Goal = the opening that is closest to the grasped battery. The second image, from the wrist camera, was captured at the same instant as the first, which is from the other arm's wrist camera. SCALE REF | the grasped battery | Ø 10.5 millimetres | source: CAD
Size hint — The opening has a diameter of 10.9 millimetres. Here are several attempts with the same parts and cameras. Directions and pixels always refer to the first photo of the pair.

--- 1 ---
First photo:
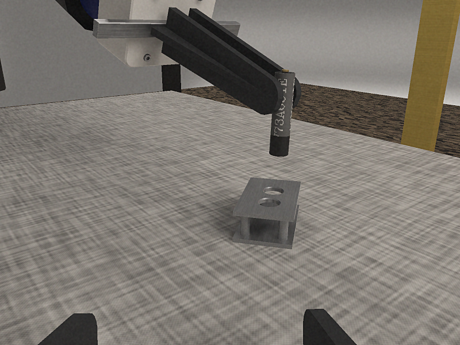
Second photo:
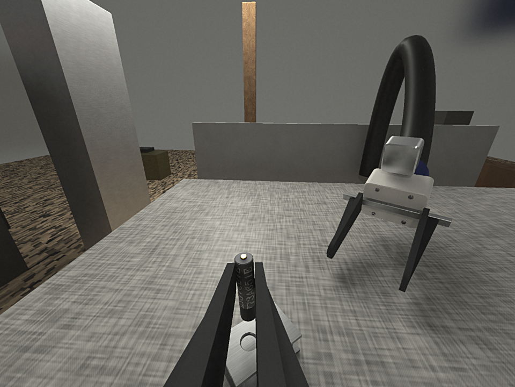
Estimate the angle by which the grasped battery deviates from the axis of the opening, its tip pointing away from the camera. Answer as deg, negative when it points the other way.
-2
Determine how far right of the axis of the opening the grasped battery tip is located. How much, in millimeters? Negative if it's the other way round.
2.0
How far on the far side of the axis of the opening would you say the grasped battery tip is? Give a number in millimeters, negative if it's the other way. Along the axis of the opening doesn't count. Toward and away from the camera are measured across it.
-1.6
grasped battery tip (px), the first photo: (278, 154)
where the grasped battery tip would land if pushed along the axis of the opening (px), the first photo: (276, 191)
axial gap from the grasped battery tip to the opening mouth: 22.2 mm

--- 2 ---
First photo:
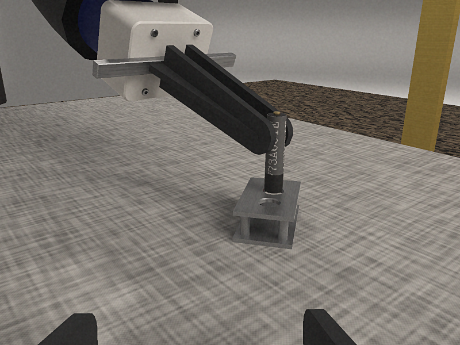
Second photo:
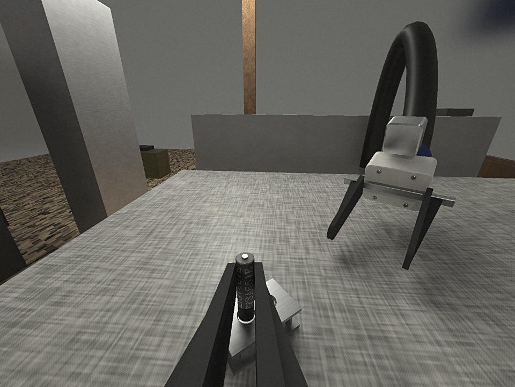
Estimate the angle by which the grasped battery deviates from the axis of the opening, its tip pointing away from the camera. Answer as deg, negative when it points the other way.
0
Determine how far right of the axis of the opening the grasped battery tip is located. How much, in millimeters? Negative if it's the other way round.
0.0
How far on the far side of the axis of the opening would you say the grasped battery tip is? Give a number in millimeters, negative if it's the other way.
0.0
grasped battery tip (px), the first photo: (273, 190)
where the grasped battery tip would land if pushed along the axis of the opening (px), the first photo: (273, 190)
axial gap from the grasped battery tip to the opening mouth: 0.1 mm

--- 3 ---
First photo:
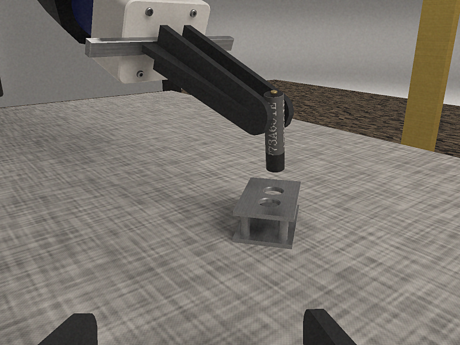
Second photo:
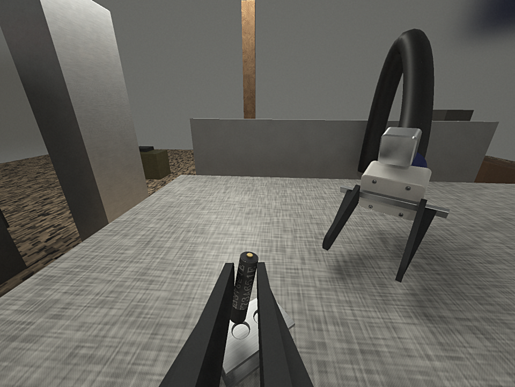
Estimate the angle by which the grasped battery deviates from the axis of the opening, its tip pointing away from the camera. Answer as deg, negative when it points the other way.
11
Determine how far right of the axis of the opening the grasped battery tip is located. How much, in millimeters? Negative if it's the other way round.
0.6
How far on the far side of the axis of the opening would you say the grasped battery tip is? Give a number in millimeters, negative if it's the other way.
1.7
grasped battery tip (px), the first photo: (275, 168)
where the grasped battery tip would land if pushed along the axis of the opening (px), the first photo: (274, 189)
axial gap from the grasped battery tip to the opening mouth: 12.9 mm

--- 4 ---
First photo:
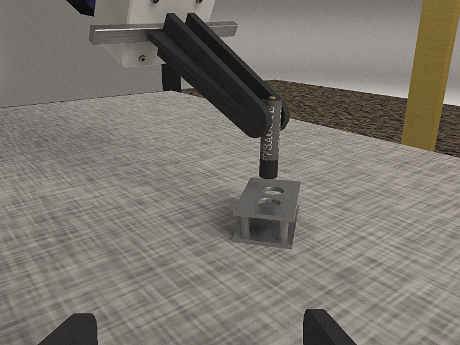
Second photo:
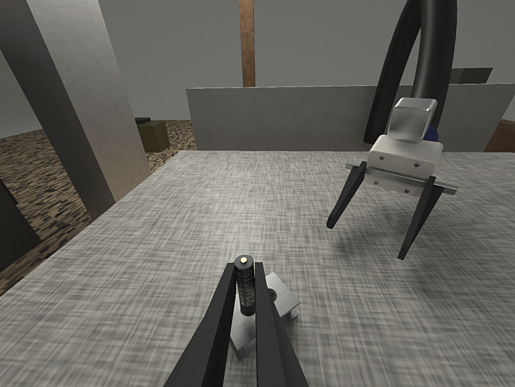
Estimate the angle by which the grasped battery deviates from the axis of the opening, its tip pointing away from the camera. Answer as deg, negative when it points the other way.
-1
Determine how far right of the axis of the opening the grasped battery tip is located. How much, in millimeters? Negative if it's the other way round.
-3.3
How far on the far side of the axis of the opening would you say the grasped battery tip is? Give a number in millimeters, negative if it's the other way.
2.5
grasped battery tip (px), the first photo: (268, 176)
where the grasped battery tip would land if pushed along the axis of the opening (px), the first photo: (267, 188)
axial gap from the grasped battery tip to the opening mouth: 7.6 mm
